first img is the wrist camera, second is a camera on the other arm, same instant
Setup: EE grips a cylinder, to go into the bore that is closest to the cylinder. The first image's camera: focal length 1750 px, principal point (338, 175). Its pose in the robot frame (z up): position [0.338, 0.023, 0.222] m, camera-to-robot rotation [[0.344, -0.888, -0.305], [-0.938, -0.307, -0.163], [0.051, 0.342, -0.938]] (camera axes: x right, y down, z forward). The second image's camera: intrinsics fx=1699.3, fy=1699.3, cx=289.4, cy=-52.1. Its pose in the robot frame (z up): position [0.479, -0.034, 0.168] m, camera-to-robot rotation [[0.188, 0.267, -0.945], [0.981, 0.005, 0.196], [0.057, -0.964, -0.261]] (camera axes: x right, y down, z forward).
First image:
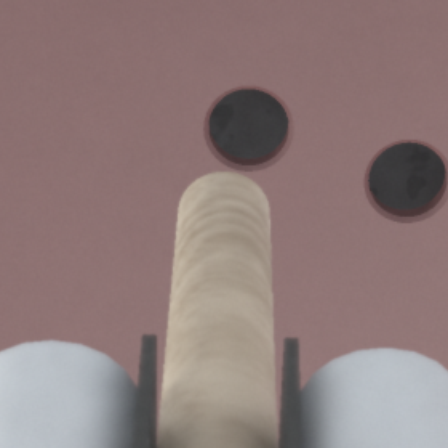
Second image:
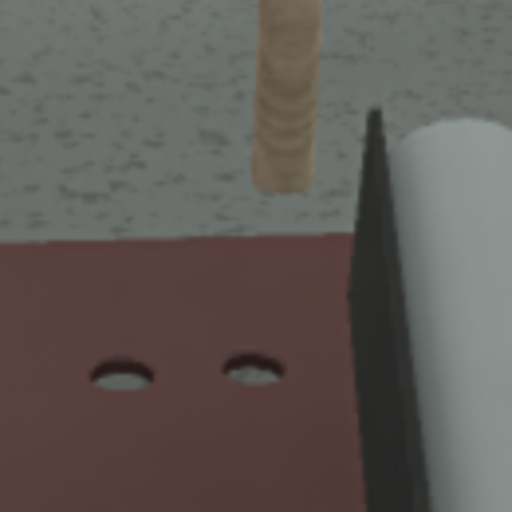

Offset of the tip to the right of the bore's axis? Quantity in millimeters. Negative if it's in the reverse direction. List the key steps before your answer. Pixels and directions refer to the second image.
Tip at (282, 182), bore at (253, 366)
Gap along the axis ≈ 25.6 mm
Pushed straight in, it lands at (271, 366)
Its miss has a component of 18.4 px to the right
Scale that way ≈ 7.77 px/mm
Offset = 18.4 / 7.77 = 2.4 mm
Answer: 2.4

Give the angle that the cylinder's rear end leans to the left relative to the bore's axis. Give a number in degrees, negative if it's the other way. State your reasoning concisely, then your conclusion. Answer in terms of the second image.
Tip at (282, 182)
20 mm back along its center line: (289, 28)
If it were straight, that would be at (291, 30)
The difference has a component of 2.9 px to the left
At about 8.2 px/mm, that's 2.9 / 8.2 = 0.4 mm
Its rear end leans asin(0.4 / 20) = 1° that way, so its tip points to the right
Answer: 1

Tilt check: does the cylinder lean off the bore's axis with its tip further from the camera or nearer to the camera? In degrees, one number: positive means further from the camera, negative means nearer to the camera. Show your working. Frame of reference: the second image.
Tip at (282, 182)
20 mm back along its center line: (289, 28)
If it were straight, that would be at (291, 30)
The difference has a component of 1.6 px further from the camera
At about 2.52 px/mm, that's 1.6 / 2.52 = 0.6 mm
Its rear end leans asin(0.6 / 20) = 2° that way, so its tip points nearer to the camera
Answer: -2

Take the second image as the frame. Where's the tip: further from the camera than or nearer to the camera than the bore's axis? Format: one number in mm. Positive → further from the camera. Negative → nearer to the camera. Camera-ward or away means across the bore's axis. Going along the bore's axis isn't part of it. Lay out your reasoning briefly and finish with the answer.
The second image: tip at (282, 182), bore at (253, 366)
The first image: tip at (224, 214), bore at (248, 129)
Let g be the gap along the axis, d the offset away from the second image's camera, and s the offset to the right in the second image
s ≈ 2.4 mm
In the second image it looks 22.5 mm out along the axis: 0.87 g + 0.49 d = 22.5
In the first image it looks 7.1 mm out along the axis: 0.32 g + 0.81 d - 0.49 s = 7.1
Solving: g = 25.9 mm, d = 0.0 mm
Answer: 0.0
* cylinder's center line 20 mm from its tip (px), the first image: (221, 322)
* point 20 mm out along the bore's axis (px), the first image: (249, 201)
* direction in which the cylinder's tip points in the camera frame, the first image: [-0.05, -0.38, 0.93]
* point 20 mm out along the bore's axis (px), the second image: (261, 223)
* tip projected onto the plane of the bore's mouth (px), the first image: (226, 119)
